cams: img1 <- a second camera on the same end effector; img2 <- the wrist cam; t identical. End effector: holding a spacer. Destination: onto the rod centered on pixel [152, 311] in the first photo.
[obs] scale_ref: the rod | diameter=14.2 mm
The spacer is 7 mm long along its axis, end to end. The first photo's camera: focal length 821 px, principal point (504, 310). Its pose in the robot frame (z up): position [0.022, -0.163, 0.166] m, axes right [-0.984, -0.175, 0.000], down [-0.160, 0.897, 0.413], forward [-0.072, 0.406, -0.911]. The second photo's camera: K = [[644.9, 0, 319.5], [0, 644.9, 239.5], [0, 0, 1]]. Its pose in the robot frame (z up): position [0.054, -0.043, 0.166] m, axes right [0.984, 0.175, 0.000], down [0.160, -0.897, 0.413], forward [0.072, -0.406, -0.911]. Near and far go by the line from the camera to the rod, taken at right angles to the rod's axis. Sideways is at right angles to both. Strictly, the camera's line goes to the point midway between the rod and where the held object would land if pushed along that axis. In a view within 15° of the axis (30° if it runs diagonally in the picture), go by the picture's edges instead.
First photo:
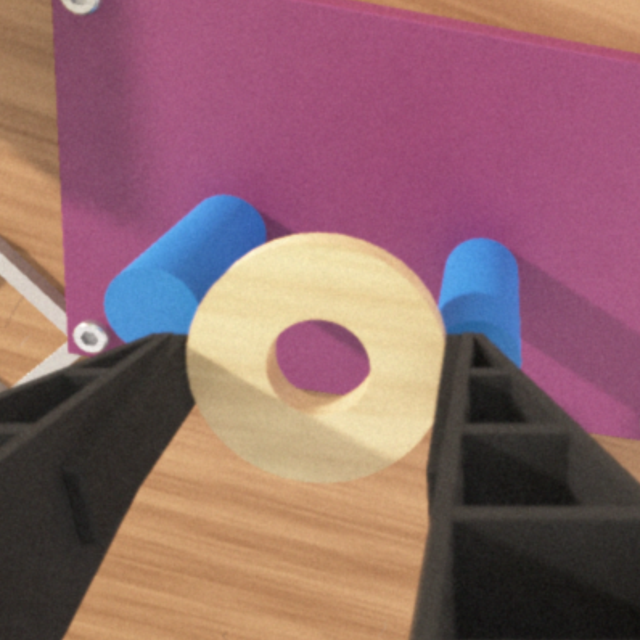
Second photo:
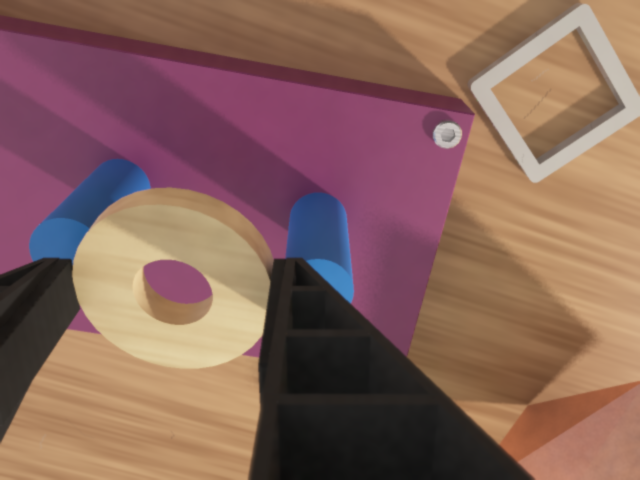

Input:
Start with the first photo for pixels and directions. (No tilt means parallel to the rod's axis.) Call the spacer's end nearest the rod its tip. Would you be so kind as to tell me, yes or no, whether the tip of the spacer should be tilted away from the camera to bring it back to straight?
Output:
No
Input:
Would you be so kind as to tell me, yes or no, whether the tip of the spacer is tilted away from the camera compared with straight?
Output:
Yes
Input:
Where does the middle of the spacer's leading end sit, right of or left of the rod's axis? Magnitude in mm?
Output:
Right, 24.0 mm
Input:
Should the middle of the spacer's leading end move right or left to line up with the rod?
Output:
Left
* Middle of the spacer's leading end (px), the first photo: (325, 352)
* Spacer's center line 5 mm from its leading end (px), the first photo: (320, 364)
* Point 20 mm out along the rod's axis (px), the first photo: (90, 377)
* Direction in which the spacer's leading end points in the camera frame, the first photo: [-0.06, -0.30, 0.95]
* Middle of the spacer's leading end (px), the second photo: (181, 272)
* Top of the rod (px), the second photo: (317, 291)
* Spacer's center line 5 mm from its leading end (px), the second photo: (174, 288)
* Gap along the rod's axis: 2.6 mm
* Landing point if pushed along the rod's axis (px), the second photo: (184, 266)
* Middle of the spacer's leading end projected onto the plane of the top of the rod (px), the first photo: (328, 344)
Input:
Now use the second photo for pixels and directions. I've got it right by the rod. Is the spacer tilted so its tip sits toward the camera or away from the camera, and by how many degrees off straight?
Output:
Tip toward the camera, 8°
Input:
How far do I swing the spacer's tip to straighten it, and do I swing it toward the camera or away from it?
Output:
8°, away from the camera
